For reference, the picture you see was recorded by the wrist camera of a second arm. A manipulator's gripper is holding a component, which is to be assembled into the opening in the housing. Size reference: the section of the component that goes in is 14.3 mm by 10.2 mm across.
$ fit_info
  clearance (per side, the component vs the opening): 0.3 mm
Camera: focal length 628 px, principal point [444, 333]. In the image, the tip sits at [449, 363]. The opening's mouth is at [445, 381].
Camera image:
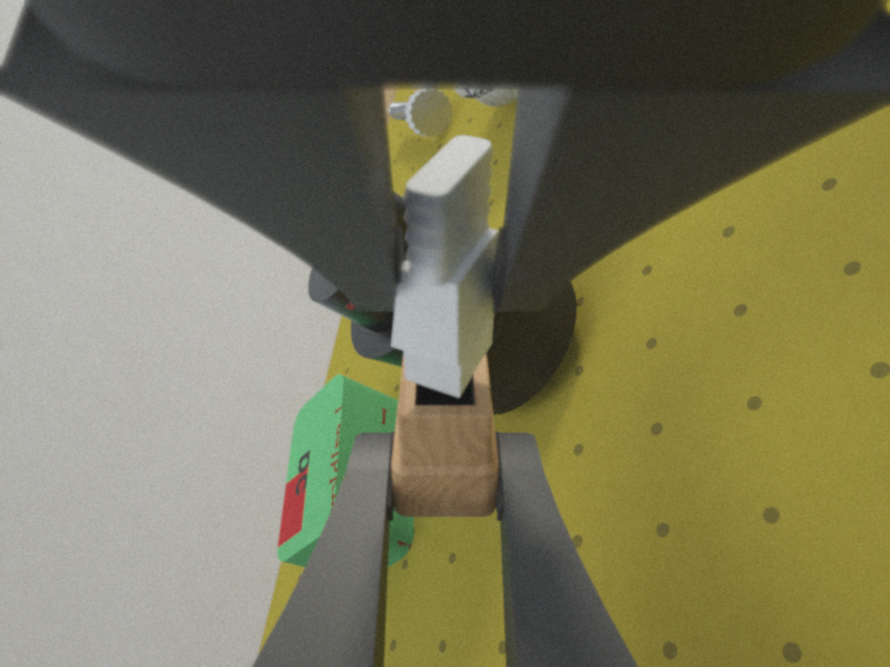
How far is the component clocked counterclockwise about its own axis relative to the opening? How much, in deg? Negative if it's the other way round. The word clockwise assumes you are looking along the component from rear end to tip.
-25.0

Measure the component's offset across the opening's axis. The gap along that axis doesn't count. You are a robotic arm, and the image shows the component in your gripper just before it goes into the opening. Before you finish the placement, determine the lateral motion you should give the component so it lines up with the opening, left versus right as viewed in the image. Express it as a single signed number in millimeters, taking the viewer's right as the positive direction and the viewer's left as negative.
-1 mm

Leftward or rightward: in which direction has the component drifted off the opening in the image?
Rightward

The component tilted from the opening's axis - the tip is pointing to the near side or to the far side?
far side

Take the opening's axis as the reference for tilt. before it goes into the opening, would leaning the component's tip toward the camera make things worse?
no

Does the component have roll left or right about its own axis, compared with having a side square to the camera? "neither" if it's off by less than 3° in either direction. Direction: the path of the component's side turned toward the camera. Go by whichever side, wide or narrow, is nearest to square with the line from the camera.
left

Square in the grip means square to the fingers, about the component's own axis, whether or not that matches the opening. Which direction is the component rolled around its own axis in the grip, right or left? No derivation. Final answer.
left

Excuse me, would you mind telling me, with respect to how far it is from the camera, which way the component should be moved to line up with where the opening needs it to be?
Farther from the camera

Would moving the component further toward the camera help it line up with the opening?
No
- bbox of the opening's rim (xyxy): [414, 358, 475, 405]
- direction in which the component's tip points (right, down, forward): [0.00, 0.74, 0.67]

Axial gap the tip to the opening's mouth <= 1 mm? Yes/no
no
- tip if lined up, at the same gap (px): [445, 356]
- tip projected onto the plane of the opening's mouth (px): [449, 388]
